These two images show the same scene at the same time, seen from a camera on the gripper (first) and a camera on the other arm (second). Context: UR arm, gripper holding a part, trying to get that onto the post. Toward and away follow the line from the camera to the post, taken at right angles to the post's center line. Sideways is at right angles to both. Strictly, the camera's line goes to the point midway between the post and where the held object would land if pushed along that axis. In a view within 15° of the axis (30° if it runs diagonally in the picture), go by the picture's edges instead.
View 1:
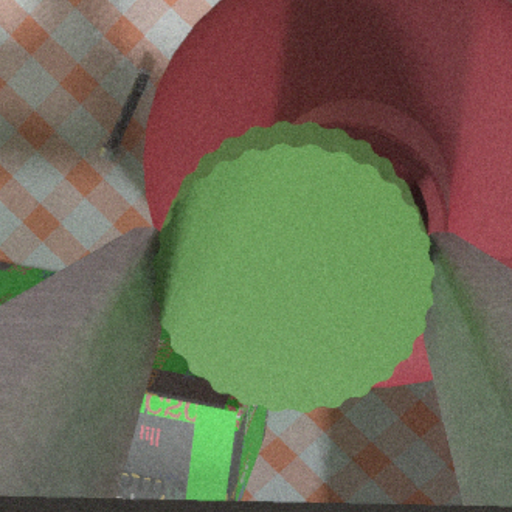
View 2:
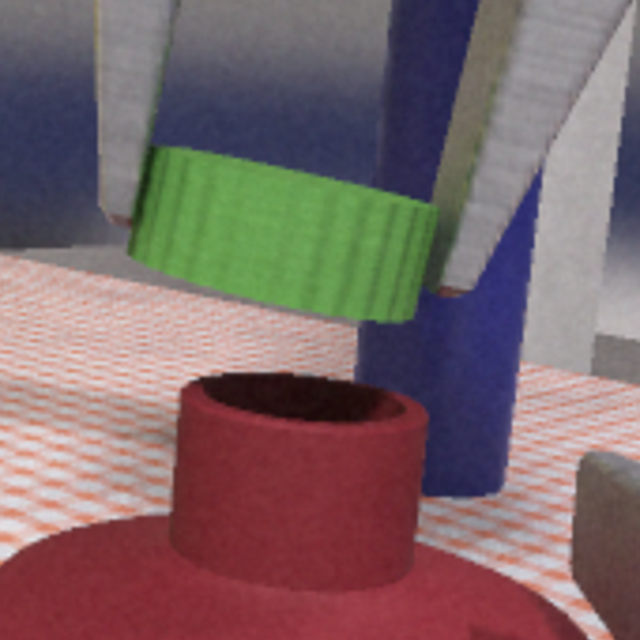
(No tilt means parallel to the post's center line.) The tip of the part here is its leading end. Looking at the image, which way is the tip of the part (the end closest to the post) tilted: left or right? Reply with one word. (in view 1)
left

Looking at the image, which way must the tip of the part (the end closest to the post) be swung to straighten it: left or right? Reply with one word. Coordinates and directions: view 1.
right

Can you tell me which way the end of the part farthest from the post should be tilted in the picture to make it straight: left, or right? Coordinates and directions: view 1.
Left

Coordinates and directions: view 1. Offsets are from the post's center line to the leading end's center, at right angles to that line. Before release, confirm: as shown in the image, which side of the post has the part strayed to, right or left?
Left

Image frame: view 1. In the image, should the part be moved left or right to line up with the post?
Right
